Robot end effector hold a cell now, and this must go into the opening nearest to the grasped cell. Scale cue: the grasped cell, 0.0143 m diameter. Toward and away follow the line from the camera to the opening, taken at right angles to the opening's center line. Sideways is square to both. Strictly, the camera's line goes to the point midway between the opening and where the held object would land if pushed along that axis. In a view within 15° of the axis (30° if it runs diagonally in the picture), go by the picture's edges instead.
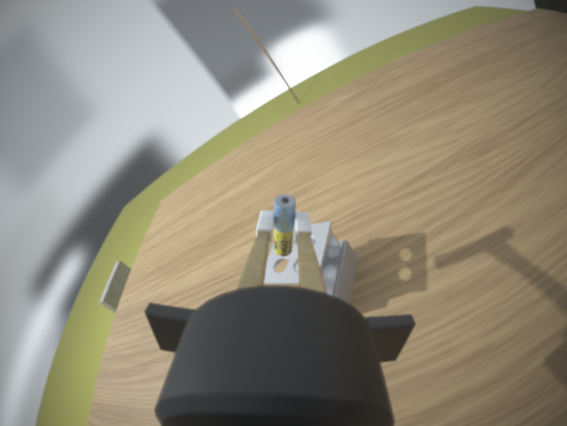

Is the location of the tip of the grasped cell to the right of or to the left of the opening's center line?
Left
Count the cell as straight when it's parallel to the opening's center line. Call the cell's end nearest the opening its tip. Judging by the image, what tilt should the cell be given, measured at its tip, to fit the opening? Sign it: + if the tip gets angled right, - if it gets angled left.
26.2°
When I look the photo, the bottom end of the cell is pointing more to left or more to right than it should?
left
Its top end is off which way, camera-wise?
Toward the camera.
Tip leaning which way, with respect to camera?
Away from the camera.
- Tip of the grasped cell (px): (283,249)
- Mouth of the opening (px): (301,263)
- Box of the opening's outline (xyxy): [293, 256, 309, 271]
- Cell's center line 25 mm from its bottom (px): (284,227)
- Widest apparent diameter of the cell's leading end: 18 px
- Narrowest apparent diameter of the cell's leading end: 14 px
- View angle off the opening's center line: 44.8°
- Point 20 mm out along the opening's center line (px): (289,250)
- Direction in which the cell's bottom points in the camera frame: [0.00, 0.72, 0.69]
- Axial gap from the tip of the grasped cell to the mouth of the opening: 25 mm
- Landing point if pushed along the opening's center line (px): (298,266)
